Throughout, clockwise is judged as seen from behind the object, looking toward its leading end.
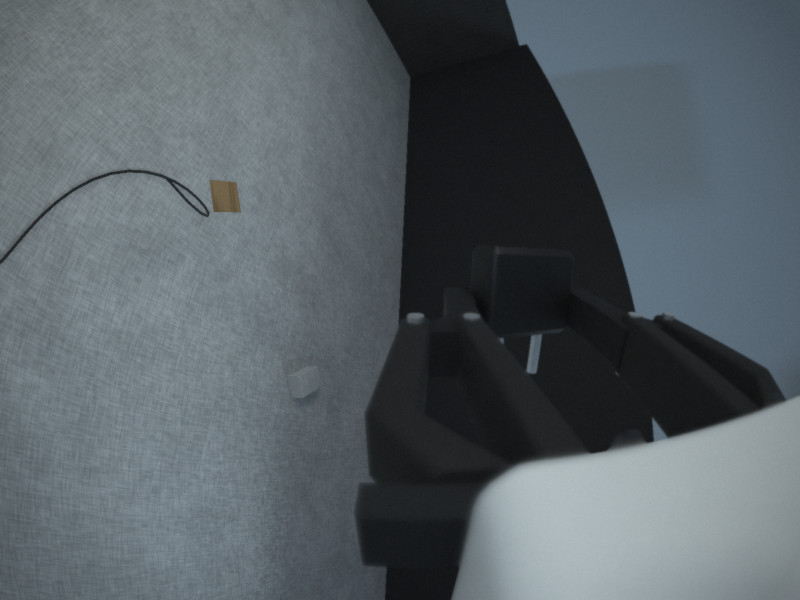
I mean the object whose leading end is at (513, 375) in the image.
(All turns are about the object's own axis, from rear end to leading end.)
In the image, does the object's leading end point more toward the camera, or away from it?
away

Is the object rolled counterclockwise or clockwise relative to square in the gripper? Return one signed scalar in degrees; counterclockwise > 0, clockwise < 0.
18
